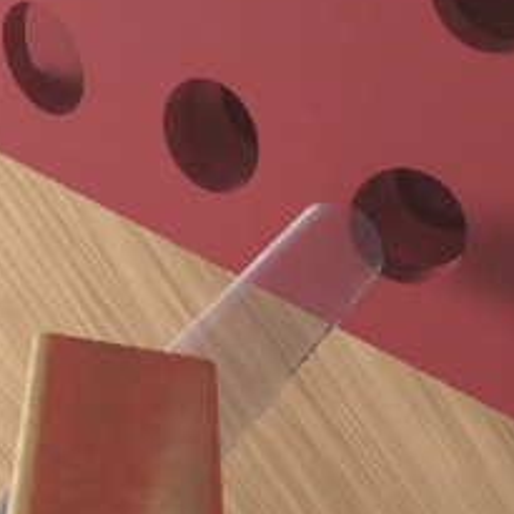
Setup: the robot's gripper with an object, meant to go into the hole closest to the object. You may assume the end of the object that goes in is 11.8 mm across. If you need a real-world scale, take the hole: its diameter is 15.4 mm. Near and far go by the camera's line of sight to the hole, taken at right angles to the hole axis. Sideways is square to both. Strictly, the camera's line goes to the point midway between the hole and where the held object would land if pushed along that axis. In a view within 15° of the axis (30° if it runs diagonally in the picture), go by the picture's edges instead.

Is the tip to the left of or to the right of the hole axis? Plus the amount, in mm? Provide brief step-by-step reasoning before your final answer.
Tip at (341, 243), hole at (405, 229)
Gap along the axis ≈ 6.9 mm
Pushed straight in, it lands at (365, 218)
Its miss has a component of 36.8 px left
Scale that way ≈ 7.95 px/mm
Offset = 36.8 / 7.95 = 4.6 mm
Answer: 4.6 mm left
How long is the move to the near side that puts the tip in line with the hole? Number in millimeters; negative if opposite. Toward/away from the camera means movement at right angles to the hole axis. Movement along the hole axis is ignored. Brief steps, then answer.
Tip at (341, 243), hole at (405, 229)
Gap along the axis ≈ 6.9 mm
Pushed straight in, it lands at (365, 218)
Its miss has a component of 18.8 px to the far side
Scale that way ≈ 7.01 px/mm
Offset = 18.8 / 7.01 = 2.7 mm
Answer: 2.7
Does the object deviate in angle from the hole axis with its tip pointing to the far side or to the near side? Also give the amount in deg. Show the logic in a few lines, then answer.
If it were straight, the object would be seen about 38° from end-on
It's seen about 41° from end-on
Its tail end leans 41 - 38 = 3° to the far side, so its tip points to the near side
Answer: 3° to the near side
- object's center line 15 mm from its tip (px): (278, 312)
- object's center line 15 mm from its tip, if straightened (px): (280, 307)
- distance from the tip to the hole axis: 5.4 mm
